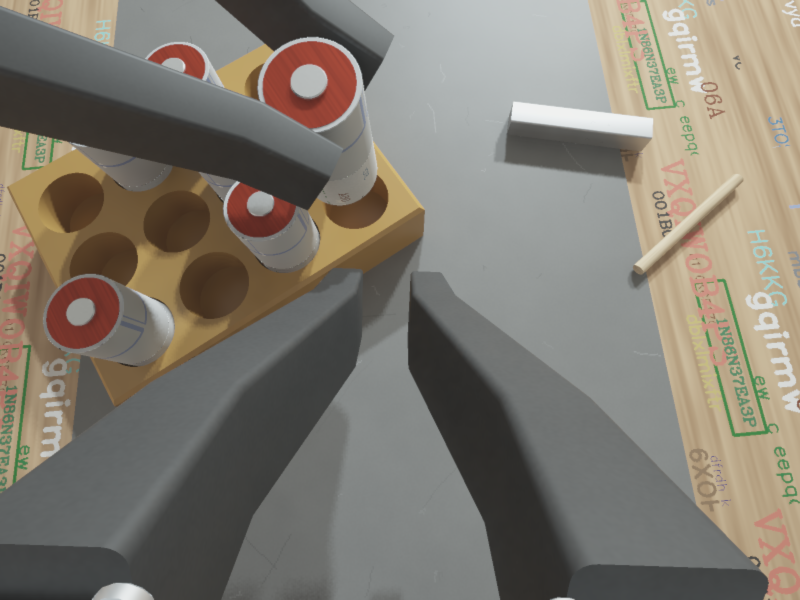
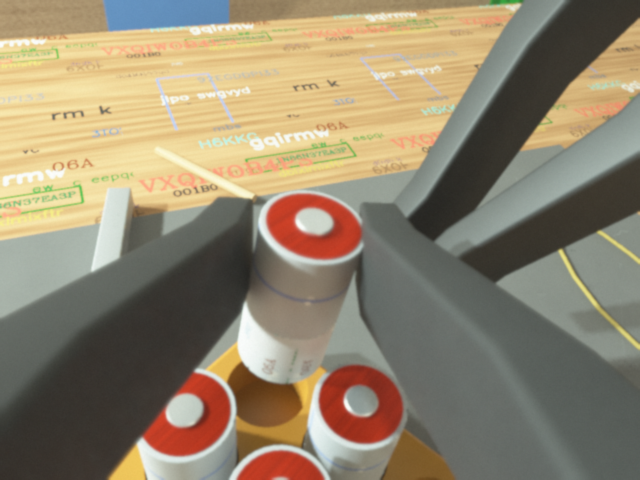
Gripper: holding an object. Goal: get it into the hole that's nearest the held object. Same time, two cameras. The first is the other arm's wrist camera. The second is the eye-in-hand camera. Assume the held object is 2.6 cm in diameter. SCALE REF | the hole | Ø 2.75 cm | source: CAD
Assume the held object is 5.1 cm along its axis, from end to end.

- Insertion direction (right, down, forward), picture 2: [-0.11, 0.71, 0.70]
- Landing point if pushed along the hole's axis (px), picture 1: [350, 204]

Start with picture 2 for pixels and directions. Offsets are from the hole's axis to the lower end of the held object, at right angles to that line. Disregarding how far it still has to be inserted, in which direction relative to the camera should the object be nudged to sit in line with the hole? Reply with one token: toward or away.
away

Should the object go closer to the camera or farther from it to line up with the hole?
Farther
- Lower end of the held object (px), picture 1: [340, 170]
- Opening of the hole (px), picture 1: [355, 197]
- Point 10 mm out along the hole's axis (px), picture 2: [268, 372]
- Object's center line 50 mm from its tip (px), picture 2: [314, 224]
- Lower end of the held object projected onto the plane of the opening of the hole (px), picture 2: [277, 391]
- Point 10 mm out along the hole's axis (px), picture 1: [352, 185]

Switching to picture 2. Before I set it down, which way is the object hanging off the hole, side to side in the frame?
Right

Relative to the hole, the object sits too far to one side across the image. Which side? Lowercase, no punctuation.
right
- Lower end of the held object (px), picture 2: [281, 345]
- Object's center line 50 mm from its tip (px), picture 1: [309, 83]

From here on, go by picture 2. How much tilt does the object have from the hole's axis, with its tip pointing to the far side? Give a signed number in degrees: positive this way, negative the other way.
-2

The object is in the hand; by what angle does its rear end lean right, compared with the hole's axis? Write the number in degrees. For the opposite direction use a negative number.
6

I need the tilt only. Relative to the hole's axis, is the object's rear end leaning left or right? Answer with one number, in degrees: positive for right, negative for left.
6
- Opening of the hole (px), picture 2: [267, 388]
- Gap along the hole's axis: 26.8 mm

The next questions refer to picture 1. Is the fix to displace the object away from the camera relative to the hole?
Yes

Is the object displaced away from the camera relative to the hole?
No
